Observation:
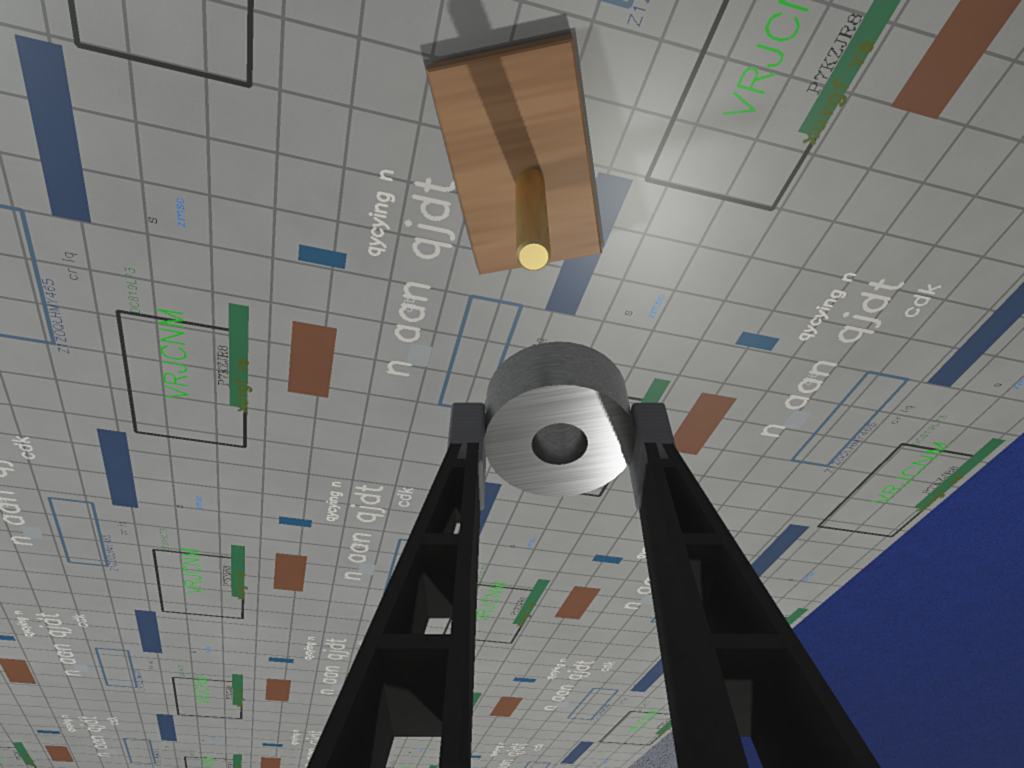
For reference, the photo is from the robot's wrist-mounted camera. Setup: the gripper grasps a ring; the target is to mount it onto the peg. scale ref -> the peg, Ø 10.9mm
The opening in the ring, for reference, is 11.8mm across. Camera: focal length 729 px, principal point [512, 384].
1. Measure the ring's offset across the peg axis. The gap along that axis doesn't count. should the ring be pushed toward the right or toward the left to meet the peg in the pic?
toward the left
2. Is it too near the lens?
Yes
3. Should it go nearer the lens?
No
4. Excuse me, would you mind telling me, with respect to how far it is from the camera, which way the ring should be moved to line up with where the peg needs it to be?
Farther from the camera
